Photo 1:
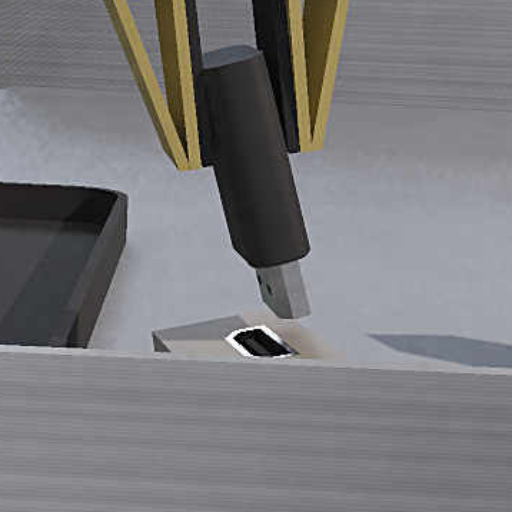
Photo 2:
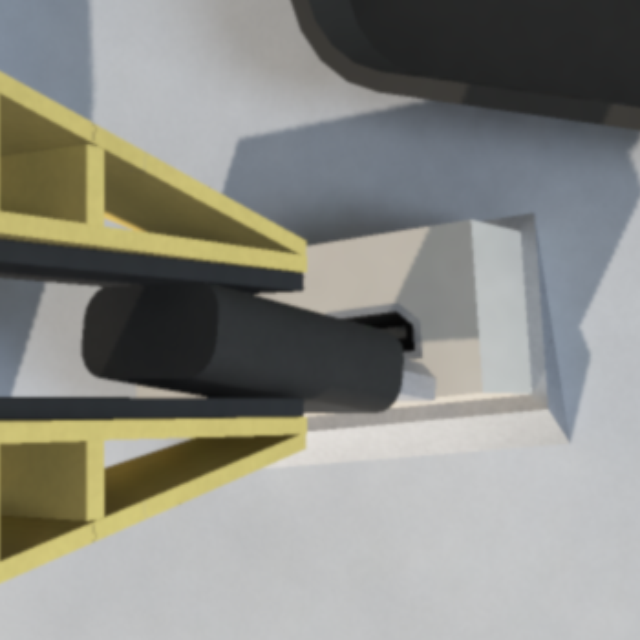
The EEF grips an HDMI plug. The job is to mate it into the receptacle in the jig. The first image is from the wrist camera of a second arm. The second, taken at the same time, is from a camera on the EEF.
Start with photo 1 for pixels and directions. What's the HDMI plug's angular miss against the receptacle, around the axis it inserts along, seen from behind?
5 degrees clockwise

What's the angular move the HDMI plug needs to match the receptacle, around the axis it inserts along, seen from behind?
5 degrees counterclockwise

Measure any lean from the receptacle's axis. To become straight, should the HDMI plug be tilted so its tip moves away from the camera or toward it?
It should be tilted so its tip moves toward the camera.

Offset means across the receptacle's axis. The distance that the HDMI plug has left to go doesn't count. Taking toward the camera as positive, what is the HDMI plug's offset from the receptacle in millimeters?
-7 mm

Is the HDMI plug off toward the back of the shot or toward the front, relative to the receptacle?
Toward the back

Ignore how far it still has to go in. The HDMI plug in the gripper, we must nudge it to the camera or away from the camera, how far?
To the camera, 7 mm.

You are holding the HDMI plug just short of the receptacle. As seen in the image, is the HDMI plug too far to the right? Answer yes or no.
Yes

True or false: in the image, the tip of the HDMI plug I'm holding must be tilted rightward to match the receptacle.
False

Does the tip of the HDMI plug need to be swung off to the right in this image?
No.
